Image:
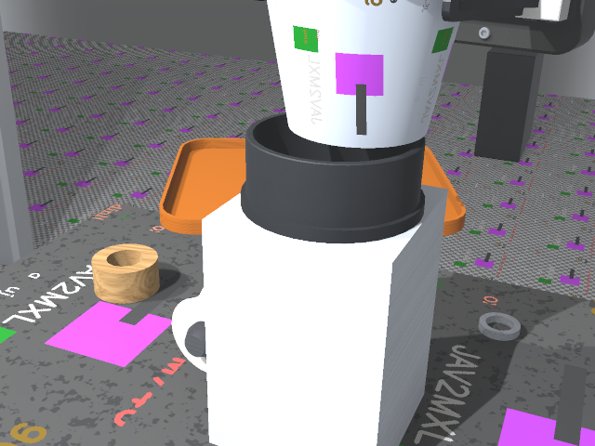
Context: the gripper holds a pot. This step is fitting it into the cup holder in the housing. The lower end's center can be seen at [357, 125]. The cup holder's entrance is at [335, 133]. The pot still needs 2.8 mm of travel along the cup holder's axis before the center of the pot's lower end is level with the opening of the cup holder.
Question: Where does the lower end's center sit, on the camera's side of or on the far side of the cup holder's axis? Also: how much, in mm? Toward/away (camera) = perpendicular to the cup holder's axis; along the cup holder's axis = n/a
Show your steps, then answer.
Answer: Lower end at [357, 125], cup holder at [335, 133]
Gap along the axis ≈ 2.8 mm
Pushed straight in, it lands at [356, 132]
Its miss has a component of 1.7 px away from the camera
Scale that way ≈ 0.82 px/mm
Offset = 1.7 / 0.82 = 2.1 mm
Final answer: Far side, 2.1 mm
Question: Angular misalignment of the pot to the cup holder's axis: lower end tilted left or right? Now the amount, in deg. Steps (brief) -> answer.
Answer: Lower end at [357, 125]
30 mm back along its center line: [362, 43]
If it were straight, that would be at [362, 43]
The difference has a component of 0.0 px right
At about 2.85 px/mm, that's 0.0 / 2.85 = 0.0 mm
Its tail end leans asin(0.0 / 30) = 0° that way
Final answer: 0°
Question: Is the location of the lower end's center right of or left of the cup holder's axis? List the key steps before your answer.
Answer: Lower end at [357, 125], cup holder at [335, 133]
Gap along the axis ≈ 2.8 mm
Pushed straight in, it lands at [356, 132]
Its miss has a component of 21.5 px right
Scale that way ≈ 2.71 px/mm
Offset = 21.5 / 2.71 = 7.9 mm
Final answer: Right
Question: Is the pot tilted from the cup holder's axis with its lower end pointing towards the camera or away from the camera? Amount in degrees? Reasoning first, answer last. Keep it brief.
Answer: If it were straight, the pot would be seen about 73° from end-on
It's seen about 73° from end-on
Its tail end leans 73 - 73 = 0°
Final answer: 0°
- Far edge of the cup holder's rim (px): [337, 111]
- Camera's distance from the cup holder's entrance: 27.2 cm
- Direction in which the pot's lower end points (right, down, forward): [-0.02, 0.91, 0.42]
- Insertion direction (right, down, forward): [-0.02, 0.91, 0.42]
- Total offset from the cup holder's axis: 8.2 mm
